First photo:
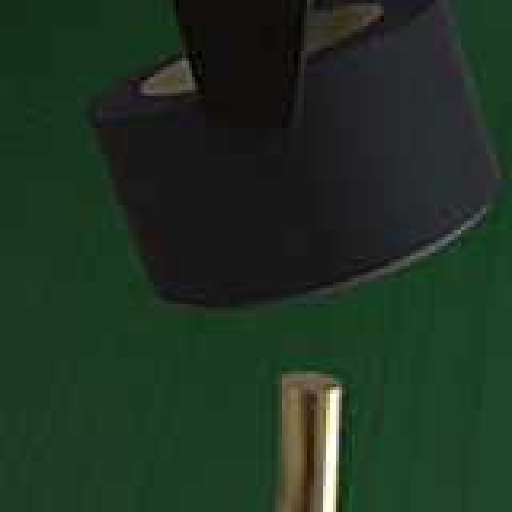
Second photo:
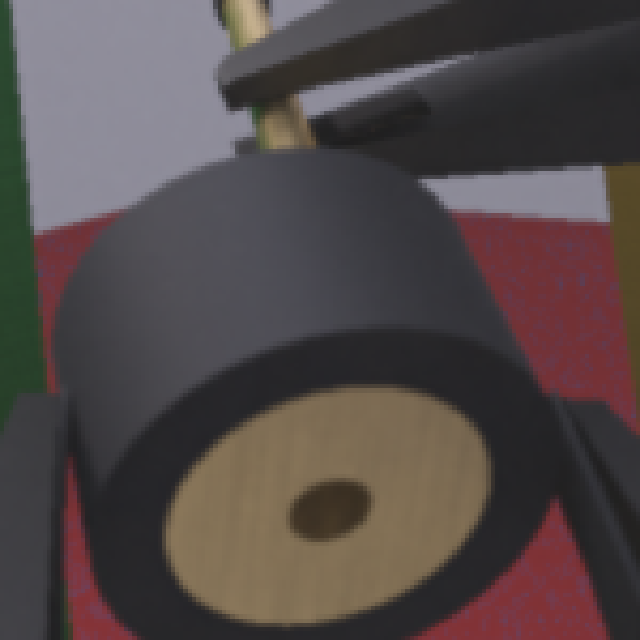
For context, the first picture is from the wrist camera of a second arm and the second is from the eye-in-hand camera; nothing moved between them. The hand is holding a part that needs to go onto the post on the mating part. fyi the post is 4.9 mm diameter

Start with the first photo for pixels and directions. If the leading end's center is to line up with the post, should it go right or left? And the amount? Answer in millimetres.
0.3 mm left

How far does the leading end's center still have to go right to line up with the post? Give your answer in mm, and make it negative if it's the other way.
-0.3

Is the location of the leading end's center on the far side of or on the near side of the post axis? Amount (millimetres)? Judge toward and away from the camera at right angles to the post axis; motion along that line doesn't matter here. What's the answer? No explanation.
5.4 mm to the far side

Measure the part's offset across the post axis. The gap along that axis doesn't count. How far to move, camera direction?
5.4 mm toward the camera.

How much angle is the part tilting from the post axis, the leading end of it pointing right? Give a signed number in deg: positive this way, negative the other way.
+20

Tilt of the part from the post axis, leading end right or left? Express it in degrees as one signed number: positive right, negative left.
+20

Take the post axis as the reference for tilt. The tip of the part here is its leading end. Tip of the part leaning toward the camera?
No
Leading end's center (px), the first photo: (321, 231)
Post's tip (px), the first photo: (310, 382)
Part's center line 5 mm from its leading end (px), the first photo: (302, 175)
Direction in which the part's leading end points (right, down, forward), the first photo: [0.34, 0.92, 0.18]
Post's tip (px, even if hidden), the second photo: (316, 237)
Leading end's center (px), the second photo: (260, 309)
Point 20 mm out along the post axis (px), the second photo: (359, 372)
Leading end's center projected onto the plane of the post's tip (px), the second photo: (245, 239)
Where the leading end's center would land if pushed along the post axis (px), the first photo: (315, 362)

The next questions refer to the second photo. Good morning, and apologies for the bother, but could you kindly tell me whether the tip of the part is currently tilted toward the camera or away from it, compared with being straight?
Toward

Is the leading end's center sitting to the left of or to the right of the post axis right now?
Left
